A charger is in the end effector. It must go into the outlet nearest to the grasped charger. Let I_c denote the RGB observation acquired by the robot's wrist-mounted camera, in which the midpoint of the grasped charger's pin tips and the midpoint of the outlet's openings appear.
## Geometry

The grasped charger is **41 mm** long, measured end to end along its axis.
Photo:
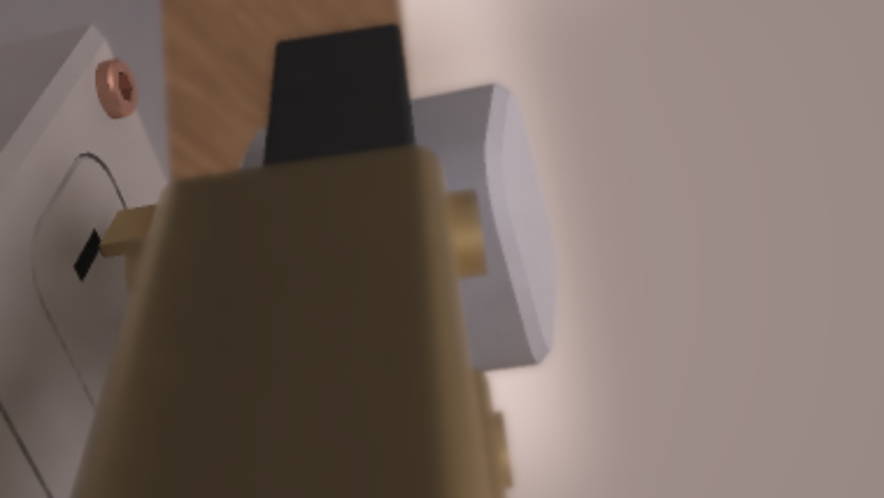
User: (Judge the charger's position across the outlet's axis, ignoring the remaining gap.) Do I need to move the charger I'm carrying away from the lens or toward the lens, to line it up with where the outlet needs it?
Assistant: I need to move it toward the lens.
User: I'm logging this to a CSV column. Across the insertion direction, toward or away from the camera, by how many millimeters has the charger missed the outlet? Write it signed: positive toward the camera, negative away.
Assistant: -2
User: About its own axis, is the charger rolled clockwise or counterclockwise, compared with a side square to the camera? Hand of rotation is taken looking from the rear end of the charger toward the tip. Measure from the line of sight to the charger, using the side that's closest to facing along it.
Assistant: counterclockwise
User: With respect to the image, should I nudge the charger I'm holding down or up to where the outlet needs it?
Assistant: down
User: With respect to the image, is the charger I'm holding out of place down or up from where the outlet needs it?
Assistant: up
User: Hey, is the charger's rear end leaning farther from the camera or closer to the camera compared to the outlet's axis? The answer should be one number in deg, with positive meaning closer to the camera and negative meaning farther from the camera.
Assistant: -0.2
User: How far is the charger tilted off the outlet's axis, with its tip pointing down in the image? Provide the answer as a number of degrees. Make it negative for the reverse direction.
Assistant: -0.4
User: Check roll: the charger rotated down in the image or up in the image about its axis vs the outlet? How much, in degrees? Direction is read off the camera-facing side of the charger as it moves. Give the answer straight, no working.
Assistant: 0.3 degrees up
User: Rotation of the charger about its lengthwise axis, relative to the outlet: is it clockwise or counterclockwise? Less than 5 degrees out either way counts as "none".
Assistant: none
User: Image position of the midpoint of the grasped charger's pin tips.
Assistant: (131, 286)
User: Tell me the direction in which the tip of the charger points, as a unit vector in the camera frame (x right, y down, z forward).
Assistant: [-0.94, 0.15, 0.29]
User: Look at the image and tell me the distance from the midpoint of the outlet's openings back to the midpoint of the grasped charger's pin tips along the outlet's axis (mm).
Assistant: 1
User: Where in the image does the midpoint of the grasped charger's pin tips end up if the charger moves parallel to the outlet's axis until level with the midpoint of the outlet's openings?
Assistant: (120, 288)
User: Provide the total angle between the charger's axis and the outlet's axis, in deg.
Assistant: 0.5
